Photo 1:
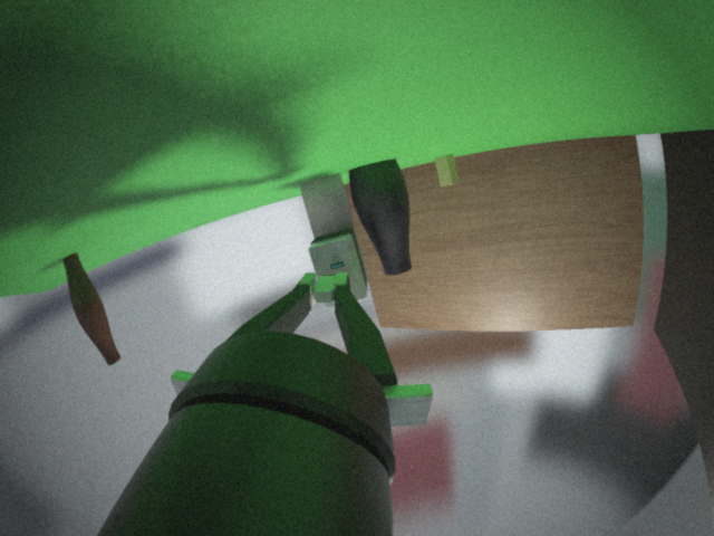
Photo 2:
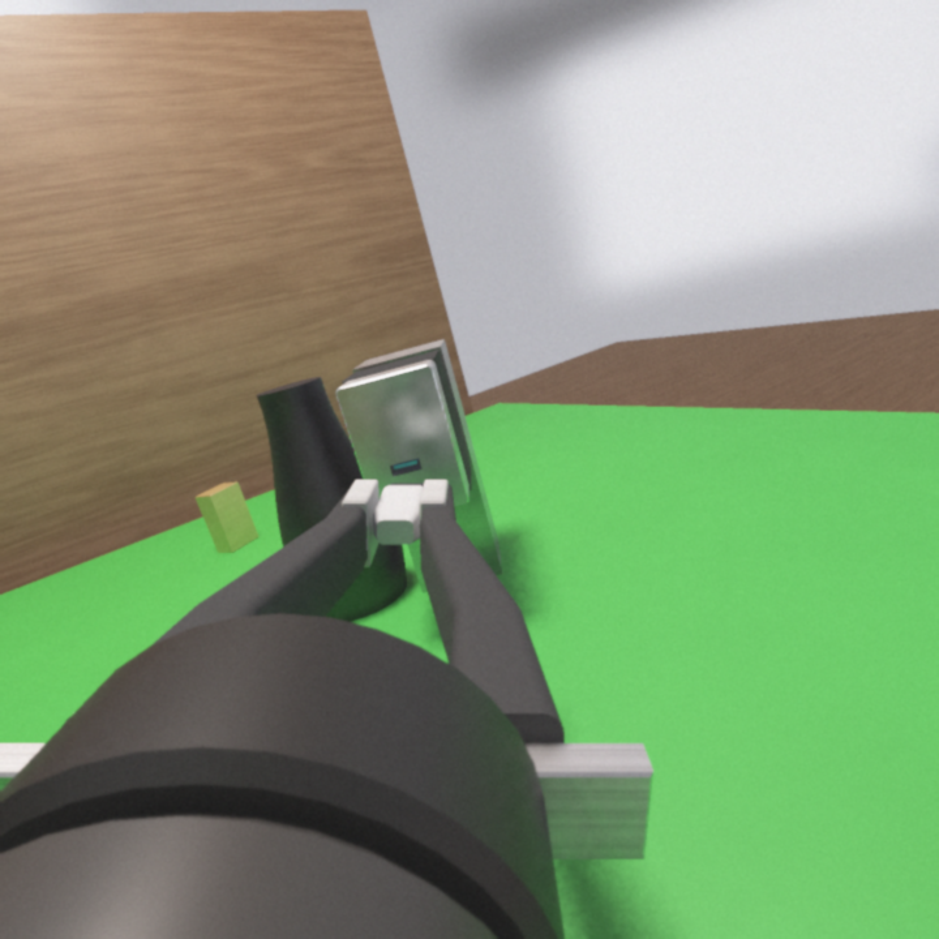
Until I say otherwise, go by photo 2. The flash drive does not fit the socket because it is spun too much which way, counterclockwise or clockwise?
clockwise
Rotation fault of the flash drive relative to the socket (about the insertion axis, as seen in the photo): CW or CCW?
CW
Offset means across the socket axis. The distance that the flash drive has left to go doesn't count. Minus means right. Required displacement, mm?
4 mm
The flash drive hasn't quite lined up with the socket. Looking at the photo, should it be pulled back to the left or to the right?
It should be pulled back to the left.
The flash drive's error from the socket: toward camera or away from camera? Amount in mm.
Toward camera, 2 mm.
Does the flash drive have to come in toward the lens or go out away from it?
out
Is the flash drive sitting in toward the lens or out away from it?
in
